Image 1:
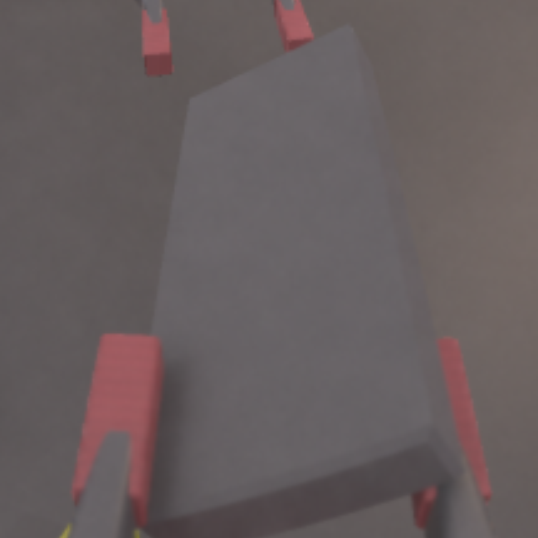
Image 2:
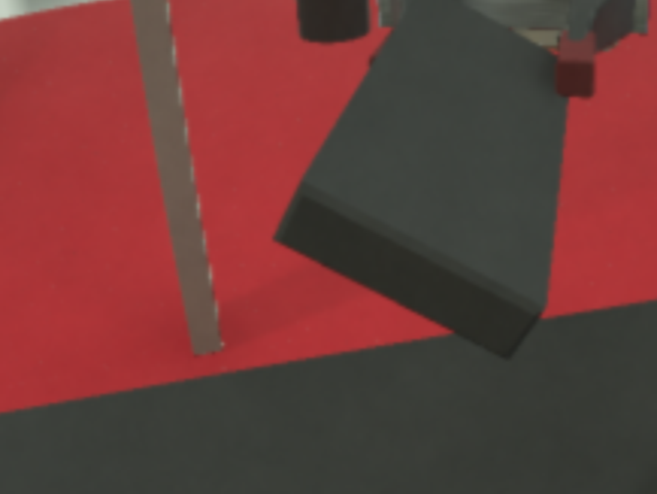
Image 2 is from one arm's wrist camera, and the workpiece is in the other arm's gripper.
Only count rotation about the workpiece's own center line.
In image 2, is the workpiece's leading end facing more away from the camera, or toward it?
Toward
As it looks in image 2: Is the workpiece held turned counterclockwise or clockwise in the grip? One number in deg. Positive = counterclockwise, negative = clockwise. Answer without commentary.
-29.3
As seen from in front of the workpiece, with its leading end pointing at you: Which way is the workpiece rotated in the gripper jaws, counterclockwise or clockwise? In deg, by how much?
Clockwise, 29.3°
